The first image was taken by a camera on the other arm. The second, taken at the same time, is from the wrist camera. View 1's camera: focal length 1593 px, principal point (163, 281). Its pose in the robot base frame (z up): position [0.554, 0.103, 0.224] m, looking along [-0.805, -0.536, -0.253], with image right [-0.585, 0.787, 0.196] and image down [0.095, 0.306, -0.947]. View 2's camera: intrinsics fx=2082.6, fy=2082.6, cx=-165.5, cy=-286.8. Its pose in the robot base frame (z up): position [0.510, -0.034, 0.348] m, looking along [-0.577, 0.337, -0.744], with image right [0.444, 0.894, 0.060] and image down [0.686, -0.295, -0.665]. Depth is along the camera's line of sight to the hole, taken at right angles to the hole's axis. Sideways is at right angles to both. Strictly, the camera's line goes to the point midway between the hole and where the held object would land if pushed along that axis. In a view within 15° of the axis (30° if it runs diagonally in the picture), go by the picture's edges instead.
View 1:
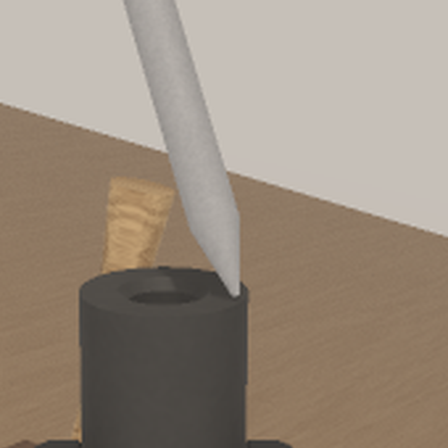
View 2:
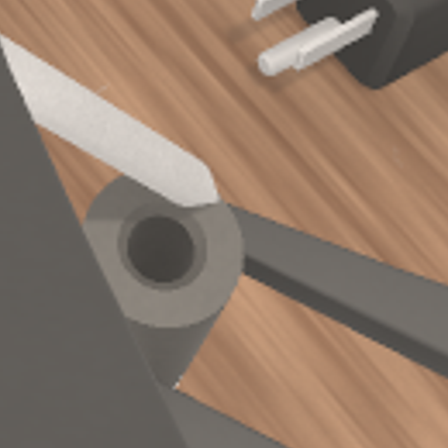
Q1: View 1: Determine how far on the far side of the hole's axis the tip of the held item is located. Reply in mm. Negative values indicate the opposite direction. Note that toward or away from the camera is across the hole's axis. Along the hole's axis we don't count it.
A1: -2.3
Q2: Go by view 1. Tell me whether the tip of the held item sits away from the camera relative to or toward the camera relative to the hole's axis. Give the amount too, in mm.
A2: toward, 2.3 mm
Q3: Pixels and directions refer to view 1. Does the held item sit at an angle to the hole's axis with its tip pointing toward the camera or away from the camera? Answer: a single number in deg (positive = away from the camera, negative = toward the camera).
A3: -27
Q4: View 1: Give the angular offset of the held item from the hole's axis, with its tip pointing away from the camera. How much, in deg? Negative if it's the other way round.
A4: -27
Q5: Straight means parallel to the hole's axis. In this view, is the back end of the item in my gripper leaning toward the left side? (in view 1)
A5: Yes
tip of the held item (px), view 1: (236, 296)
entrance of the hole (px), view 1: (163, 290)
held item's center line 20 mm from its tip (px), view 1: (166, 58)
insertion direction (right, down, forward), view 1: [0.00, 0.96, 0.29]
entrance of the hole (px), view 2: (162, 245)
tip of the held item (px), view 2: (215, 198)
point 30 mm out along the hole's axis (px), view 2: (219, 121)
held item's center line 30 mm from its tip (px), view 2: (62, 106)
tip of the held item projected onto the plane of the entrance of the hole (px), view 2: (215, 199)
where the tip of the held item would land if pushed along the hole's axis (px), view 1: (236, 299)
